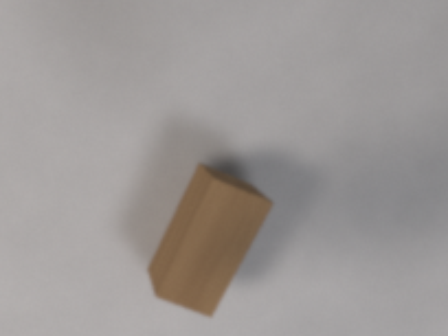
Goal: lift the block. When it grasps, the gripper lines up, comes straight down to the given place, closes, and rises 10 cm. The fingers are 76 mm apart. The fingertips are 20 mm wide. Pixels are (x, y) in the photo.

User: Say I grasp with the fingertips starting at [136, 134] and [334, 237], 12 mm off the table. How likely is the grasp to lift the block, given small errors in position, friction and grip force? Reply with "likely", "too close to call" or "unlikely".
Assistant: likely
